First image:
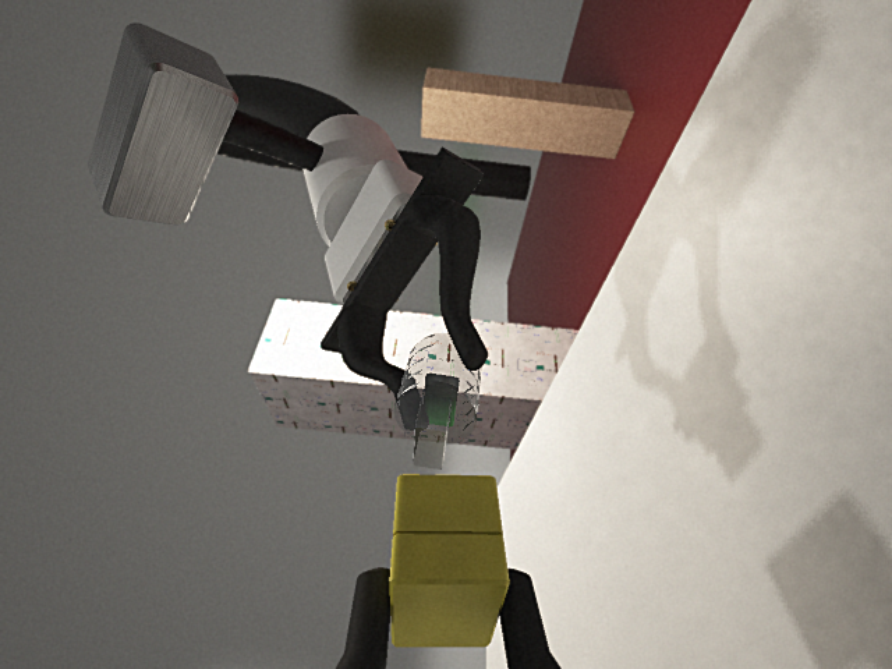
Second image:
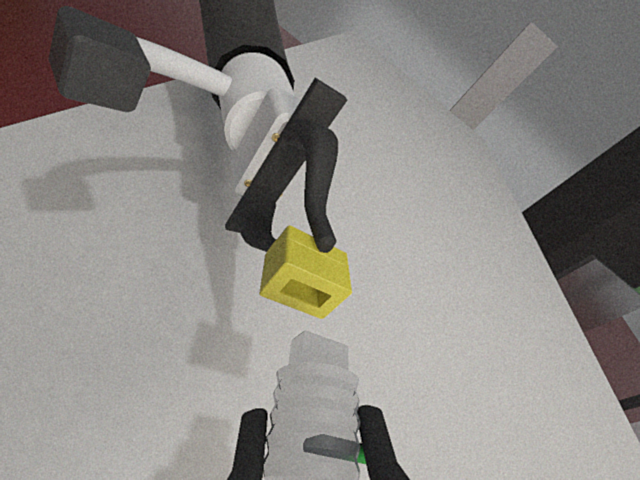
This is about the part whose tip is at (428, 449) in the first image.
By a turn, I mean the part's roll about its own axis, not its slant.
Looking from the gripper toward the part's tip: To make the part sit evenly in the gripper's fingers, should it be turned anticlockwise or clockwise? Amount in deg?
Anticlockwise, 29°
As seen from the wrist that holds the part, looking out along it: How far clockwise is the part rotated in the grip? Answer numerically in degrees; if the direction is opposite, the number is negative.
29
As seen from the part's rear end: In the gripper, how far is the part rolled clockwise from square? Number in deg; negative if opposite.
29
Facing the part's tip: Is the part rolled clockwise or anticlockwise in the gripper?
Anticlockwise
